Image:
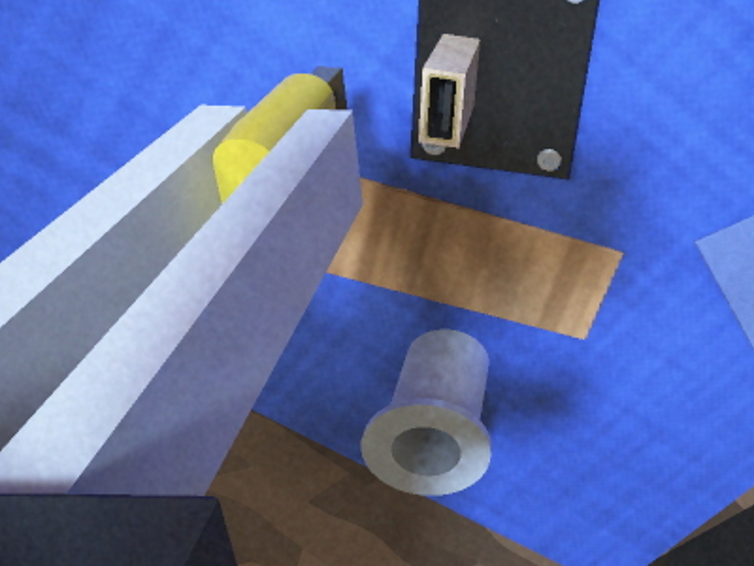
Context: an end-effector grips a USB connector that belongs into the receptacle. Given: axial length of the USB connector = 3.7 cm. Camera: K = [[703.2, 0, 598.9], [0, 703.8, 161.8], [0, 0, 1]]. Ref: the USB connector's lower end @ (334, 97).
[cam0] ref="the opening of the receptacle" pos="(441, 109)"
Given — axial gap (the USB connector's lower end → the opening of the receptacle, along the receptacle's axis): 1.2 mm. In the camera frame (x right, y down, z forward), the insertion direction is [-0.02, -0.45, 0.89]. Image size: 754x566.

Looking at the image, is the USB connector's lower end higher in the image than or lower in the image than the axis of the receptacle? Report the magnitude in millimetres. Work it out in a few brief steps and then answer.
Tip at (334, 97), receptacle at (441, 109)
Gap along the axis ≈ 1.2 mm
Pushed straight in, it lands at (336, 94)
Its miss has a component of 15.2 px up in the image
Scale that way ≈ 5.04 px/mm
Offset = 15.2 / 5.04 = 3.0 mm
Answer: Higher, 3.0 mm
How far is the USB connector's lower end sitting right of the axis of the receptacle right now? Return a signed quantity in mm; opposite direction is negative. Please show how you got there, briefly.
Tip at (334, 97), receptacle at (441, 109)
Gap along the axis ≈ 1.2 mm
Pushed straight in, it lands at (336, 94)
Its miss has a component of 103.0 px left
Scale that way ≈ 5.38 px/mm
Offset = 103.0 / 5.38 = 19.1 mm
Answer: -19.1
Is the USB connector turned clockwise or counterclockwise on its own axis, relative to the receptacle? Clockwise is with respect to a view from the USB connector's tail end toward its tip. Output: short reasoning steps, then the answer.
Across its tip, its midline runs from (321, 96) to (346, 97)
Matched to the receptacle, that would run from (321, 95) to (346, 99)
So it's rolled about 7° counterclockwise
Answer: Counterclockwise
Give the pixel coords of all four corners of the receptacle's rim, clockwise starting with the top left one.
(430, 76), (456, 80), (451, 140), (426, 136)
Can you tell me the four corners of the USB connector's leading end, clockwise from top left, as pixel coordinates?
(317, 65), (342, 66), (350, 127), (325, 126)
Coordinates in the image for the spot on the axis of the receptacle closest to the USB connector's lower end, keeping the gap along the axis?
(440, 111)
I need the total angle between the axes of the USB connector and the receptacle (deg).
0 degrees
